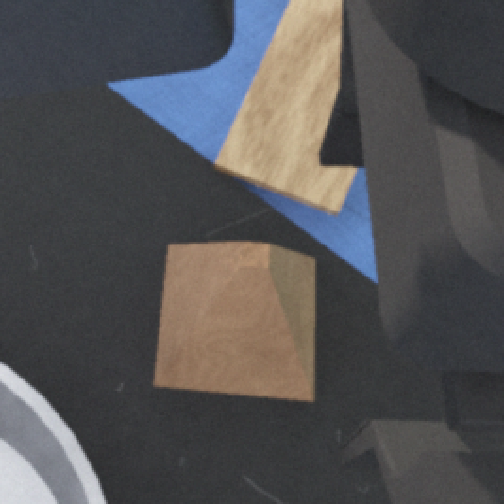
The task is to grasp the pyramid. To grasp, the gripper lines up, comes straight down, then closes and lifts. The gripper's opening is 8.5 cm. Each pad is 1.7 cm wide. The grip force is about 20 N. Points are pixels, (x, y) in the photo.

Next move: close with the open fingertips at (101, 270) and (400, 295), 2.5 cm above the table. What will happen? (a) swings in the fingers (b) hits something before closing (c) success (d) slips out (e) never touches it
c
